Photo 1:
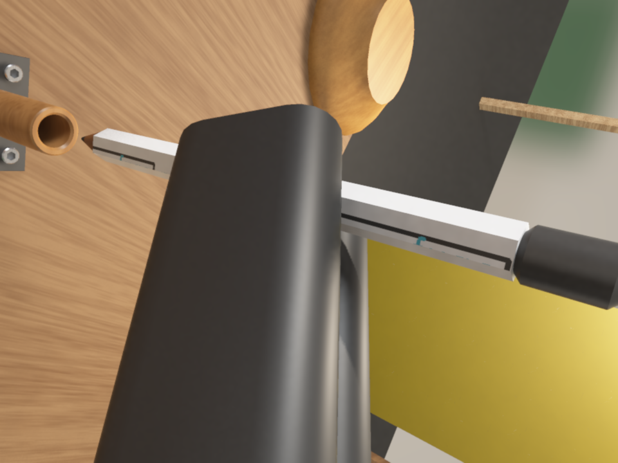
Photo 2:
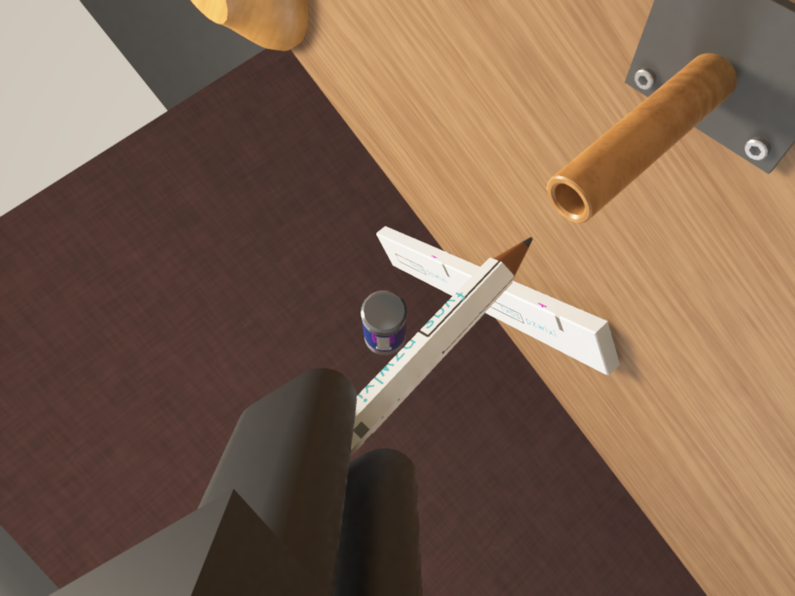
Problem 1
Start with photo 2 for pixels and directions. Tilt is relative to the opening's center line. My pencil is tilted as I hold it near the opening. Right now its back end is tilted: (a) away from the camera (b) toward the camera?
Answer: a
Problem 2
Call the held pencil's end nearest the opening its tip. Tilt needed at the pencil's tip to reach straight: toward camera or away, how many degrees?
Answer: Away, 2°
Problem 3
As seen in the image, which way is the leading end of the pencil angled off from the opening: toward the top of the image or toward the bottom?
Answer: top
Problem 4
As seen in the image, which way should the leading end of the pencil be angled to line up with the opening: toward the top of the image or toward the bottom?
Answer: bottom
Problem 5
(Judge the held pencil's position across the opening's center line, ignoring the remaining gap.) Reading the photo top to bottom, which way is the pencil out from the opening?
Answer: Toward the bottom
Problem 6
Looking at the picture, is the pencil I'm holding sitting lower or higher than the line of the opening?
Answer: lower
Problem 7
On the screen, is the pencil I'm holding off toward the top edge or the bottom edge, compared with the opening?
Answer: bottom
